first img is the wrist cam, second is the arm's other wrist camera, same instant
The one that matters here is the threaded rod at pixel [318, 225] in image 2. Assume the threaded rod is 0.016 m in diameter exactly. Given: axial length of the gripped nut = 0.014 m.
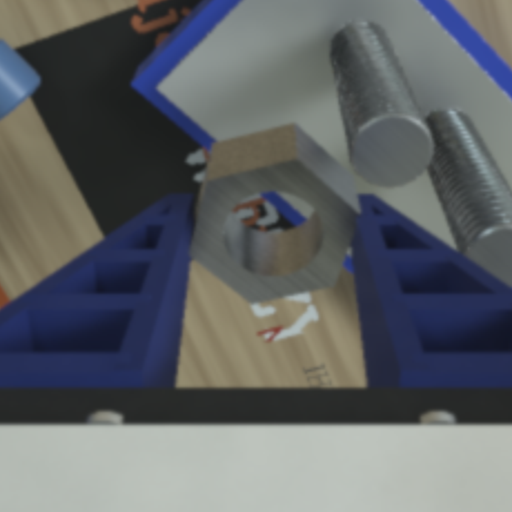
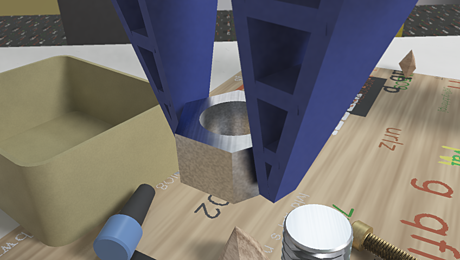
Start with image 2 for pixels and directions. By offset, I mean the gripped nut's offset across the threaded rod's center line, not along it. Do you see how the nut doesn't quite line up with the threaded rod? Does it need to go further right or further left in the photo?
It needs to go further right.
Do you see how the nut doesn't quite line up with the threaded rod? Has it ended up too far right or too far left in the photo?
It's ended up too far left.
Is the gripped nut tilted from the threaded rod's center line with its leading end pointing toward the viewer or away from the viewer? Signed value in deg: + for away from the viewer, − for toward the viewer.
0.7
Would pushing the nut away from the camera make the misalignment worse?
Yes
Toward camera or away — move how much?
11.3 mm toward the camera.
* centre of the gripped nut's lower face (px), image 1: (273, 193)
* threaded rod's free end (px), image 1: (392, 152)
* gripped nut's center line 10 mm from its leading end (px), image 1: (273, 223)
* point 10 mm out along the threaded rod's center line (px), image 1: (399, 178)
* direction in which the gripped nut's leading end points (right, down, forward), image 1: [0.00, -0.47, 0.88]
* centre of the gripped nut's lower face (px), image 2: (236, 165)
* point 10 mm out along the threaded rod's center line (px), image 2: (322, 190)
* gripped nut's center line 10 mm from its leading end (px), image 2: (235, 130)
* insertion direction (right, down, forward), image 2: [0.02, 0.87, 0.50]
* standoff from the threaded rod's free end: 7.4 mm
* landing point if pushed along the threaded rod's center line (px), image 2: (237, 189)
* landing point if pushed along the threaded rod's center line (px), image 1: (272, 174)
